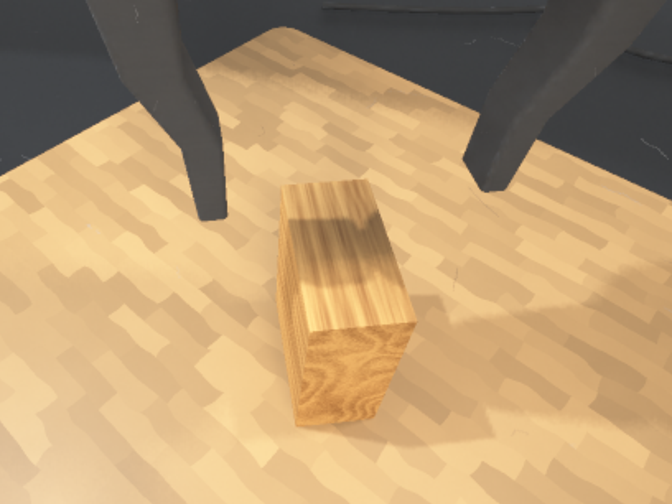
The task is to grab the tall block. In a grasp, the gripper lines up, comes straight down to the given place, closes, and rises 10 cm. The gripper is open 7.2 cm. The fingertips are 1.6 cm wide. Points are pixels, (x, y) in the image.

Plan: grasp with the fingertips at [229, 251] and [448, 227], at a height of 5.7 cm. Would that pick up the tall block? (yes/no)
yes
